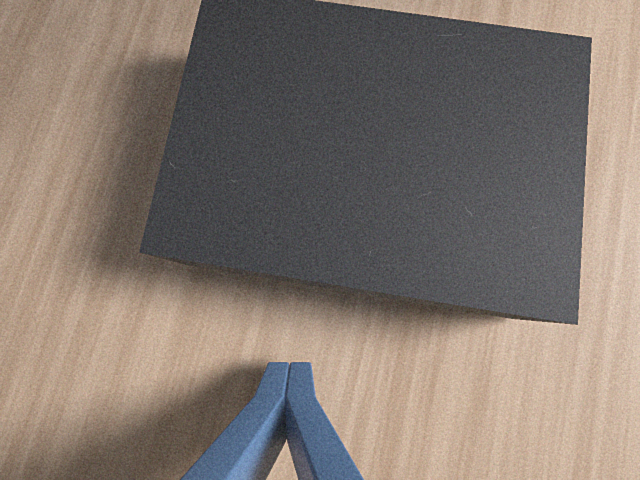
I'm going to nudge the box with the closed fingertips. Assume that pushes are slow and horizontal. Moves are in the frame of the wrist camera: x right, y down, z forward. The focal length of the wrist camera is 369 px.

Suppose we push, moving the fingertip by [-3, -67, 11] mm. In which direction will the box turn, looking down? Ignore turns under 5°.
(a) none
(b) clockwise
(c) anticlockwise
b
